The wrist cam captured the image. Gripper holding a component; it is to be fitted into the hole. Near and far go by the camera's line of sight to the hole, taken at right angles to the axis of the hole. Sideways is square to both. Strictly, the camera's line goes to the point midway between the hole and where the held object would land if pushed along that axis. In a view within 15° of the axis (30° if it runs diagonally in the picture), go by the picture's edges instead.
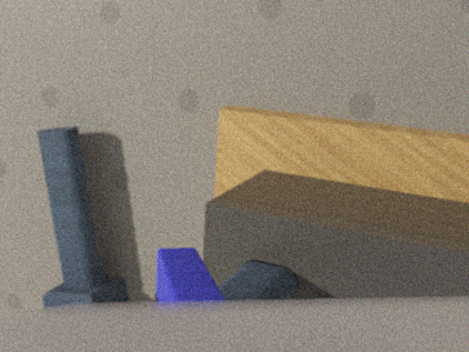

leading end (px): (268,279)
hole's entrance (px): (268,278)
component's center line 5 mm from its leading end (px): (257,289)
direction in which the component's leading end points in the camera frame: [0.53, -0.35, 0.77]
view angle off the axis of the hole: 31 degrees
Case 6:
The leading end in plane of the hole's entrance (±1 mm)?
yes
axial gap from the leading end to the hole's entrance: 0.4 mm
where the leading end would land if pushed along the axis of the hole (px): (269,278)
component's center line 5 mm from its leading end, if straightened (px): (256,288)
